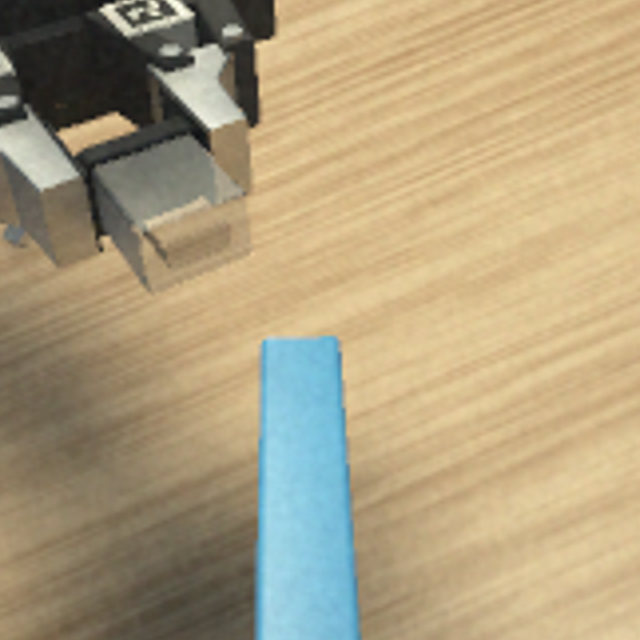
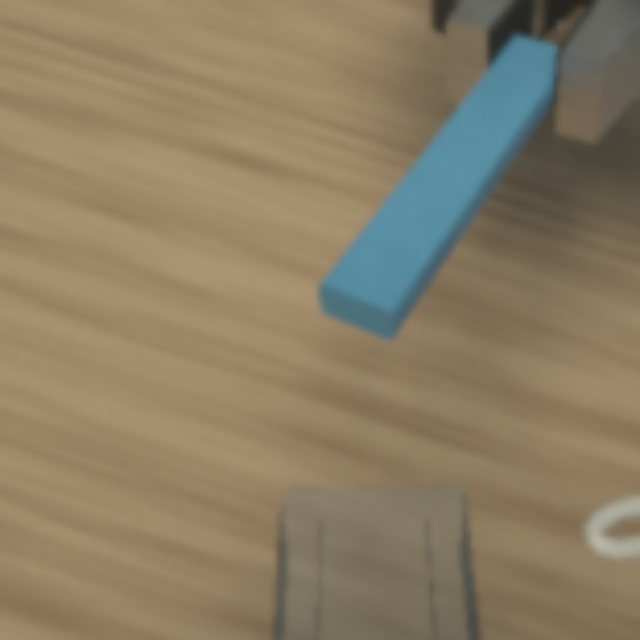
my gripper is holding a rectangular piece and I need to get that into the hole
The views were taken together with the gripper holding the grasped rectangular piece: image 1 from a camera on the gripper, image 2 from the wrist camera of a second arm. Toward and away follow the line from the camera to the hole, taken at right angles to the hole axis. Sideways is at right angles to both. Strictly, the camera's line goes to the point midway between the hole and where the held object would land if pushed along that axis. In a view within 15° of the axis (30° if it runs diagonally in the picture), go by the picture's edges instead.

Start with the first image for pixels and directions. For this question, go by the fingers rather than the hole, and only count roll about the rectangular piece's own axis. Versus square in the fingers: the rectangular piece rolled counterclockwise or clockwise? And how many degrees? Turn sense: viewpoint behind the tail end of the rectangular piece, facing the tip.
0°

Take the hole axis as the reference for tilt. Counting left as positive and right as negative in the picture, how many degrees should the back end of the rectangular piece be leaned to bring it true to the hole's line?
-27°

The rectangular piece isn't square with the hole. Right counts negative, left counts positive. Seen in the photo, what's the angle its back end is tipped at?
27°

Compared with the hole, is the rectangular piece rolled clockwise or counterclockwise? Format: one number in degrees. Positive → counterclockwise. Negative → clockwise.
-2

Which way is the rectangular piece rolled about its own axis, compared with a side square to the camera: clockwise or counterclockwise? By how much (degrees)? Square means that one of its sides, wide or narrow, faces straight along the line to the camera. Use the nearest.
0°

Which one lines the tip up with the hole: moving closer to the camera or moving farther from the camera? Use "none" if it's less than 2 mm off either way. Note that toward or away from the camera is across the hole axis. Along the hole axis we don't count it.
none
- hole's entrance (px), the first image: (199, 245)
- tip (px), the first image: (300, 352)
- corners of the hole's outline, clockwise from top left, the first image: (164, 243), (228, 218), (232, 246), (169, 272)
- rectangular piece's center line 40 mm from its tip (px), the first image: (306, 583)
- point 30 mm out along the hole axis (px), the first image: (282, 346)
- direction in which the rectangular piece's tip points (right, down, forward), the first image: [-0.03, -0.59, 0.81]
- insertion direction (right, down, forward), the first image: [-0.53, -0.49, 0.69]
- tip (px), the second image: (355, 312)
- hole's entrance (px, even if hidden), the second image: (373, 520)
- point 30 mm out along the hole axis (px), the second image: (369, 324)
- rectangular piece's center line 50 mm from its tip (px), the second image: (493, 122)
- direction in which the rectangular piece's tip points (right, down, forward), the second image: [-0.48, 0.53, -0.70]
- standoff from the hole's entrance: 32.5 mm
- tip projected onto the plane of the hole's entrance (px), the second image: (357, 521)
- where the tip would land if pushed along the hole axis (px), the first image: (209, 242)
